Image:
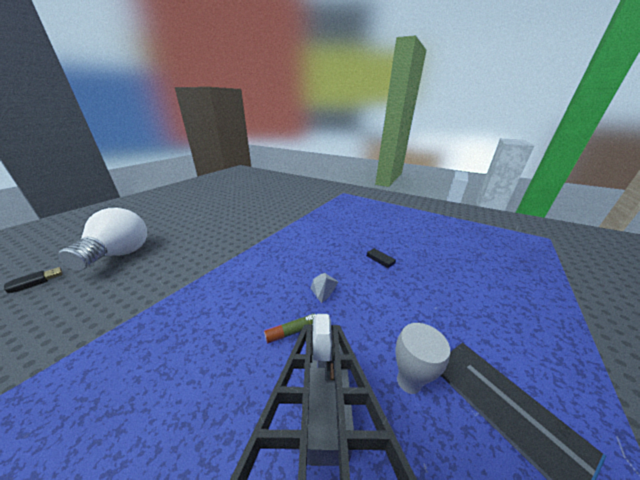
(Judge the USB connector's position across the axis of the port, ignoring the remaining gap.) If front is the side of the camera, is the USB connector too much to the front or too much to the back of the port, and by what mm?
Too much to the back, 1 mm.

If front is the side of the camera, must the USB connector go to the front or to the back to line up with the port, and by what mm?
To the front, 1 mm.

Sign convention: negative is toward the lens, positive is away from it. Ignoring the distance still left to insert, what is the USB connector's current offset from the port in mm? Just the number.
1

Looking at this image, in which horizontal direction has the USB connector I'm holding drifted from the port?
To the left.

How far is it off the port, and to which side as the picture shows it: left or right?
6 mm to the left

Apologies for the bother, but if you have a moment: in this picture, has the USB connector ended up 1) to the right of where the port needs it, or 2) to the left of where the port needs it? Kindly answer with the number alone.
2
